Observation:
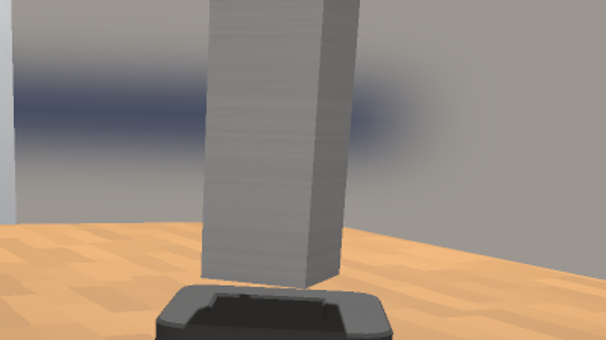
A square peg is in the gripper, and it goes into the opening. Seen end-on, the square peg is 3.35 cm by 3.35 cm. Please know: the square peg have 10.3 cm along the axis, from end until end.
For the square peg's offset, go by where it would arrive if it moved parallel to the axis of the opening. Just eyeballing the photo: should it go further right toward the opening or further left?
It should go further left.

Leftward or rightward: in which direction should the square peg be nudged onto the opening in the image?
Leftward

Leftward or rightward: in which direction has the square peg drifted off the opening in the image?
Rightward
